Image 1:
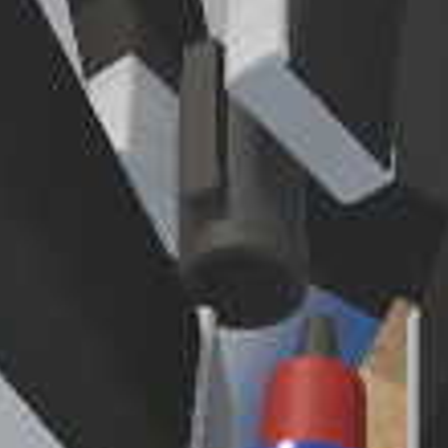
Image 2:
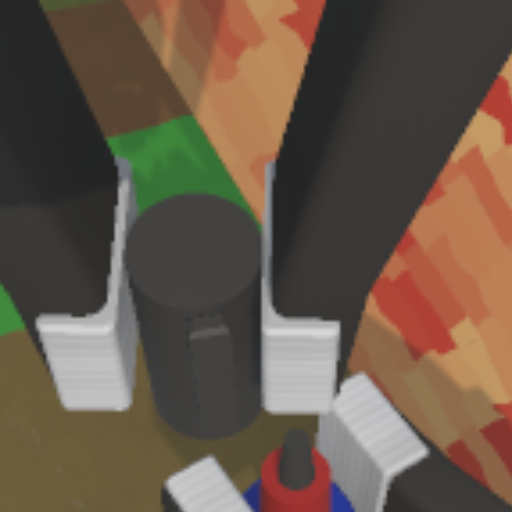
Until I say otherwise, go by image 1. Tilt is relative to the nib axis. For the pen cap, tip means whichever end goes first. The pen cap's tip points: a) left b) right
b
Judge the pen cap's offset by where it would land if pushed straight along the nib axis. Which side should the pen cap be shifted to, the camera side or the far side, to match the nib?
The camera side, 7.3 mm.
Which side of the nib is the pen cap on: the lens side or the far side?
the far side
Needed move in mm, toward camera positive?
7.3 mm
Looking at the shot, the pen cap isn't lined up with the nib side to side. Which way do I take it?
Right
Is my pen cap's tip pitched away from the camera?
Yes.
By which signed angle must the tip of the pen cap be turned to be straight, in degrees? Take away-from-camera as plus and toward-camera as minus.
-5°
